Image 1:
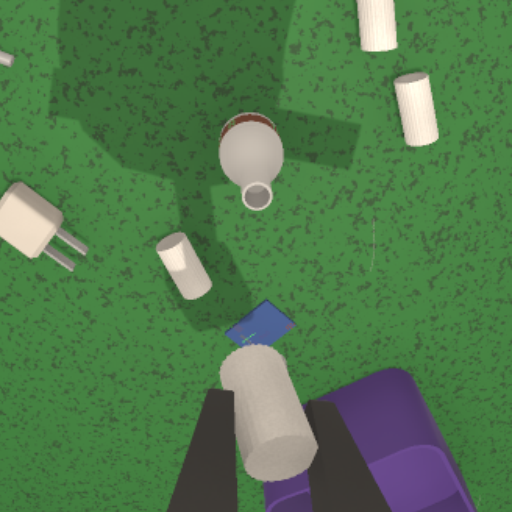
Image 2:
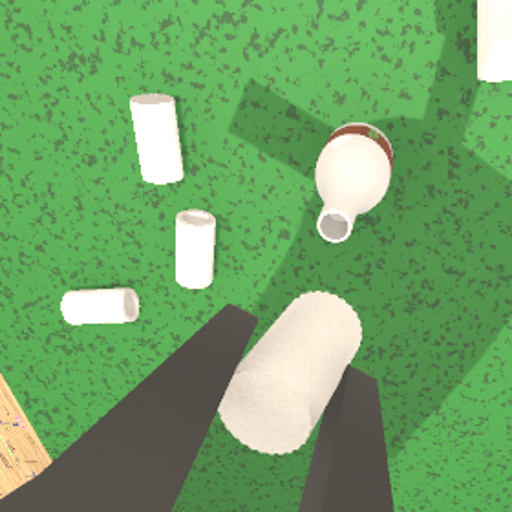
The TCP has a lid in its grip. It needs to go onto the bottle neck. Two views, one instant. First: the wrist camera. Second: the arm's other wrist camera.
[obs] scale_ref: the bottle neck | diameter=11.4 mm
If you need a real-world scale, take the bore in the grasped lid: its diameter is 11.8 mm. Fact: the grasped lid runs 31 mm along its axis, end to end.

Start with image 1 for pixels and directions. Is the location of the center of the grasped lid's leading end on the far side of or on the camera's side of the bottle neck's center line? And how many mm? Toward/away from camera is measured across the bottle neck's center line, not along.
far side, 14.7 mm
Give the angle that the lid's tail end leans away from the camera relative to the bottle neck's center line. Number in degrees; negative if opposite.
3.3
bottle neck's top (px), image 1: (257, 196)
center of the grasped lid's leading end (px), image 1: (251, 368)
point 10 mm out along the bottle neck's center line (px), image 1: (258, 207)
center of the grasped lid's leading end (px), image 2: (323, 327)
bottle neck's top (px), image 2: (334, 226)
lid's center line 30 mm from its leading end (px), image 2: (265, 410)
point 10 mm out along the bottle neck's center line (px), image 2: (329, 239)
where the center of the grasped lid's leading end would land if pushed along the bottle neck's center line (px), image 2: (364, 189)
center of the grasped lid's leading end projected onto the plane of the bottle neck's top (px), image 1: (242, 234)
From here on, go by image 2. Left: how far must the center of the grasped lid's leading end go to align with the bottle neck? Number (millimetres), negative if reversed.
5.4
